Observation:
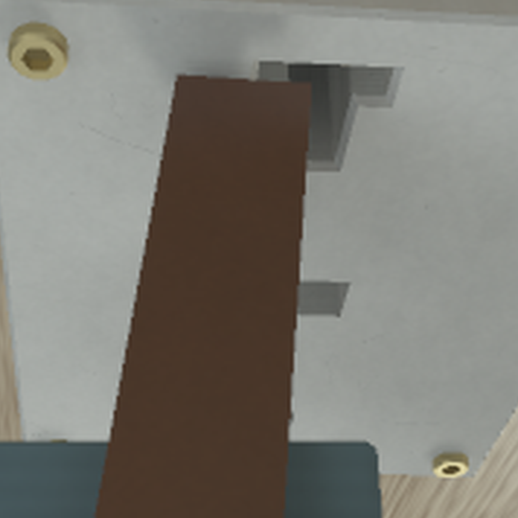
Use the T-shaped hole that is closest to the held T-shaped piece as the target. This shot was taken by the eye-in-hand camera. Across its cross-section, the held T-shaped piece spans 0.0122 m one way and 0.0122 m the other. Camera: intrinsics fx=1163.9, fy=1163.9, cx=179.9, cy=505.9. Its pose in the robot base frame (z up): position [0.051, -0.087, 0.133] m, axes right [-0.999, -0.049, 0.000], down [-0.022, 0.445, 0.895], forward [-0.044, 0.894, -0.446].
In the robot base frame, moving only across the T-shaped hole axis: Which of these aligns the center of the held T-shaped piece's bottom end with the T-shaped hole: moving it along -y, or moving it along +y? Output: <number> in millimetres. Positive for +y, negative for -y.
1
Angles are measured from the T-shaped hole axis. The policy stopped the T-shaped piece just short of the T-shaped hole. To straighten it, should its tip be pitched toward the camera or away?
Its tip should be pitched toward the camera.
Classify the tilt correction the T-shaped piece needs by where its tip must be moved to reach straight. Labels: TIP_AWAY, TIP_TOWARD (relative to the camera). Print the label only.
TIP_TOWARD
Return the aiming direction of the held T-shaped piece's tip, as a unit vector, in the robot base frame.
[-0.11, 0.17, -0.98]
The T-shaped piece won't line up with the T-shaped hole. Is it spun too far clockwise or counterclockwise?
It's spun 4° too far counterclockwise.
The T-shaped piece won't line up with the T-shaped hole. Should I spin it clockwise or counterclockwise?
Spin it 4° clockwise.
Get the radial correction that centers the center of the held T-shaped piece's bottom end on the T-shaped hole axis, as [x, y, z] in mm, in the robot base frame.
[-7.4, 0.8, 0.0]
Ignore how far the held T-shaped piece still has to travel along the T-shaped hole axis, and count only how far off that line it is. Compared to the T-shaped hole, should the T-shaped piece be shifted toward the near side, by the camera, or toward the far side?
Toward the far side, 2 mm.
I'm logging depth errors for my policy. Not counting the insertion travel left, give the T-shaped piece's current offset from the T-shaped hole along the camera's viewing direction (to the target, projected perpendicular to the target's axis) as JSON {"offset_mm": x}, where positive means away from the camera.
{"offset_mm": -2}
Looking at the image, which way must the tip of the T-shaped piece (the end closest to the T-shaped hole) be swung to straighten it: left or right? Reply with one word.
left
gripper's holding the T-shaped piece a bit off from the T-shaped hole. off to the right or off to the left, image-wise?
to the left
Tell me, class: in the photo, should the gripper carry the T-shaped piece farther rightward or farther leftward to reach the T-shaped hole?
It should carry it farther rightward.
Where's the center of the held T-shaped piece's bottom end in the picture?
[240, 134]
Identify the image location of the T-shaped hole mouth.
[316, 120]
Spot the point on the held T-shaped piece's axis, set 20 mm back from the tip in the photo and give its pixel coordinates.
[223, 279]
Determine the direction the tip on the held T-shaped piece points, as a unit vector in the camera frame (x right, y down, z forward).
[0.11, -0.80, 0.59]
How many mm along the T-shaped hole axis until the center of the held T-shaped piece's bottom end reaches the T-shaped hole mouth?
3 mm
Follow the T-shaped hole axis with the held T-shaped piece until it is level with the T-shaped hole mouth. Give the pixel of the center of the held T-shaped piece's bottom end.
[240, 110]
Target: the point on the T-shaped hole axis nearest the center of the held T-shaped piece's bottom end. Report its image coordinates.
[317, 143]
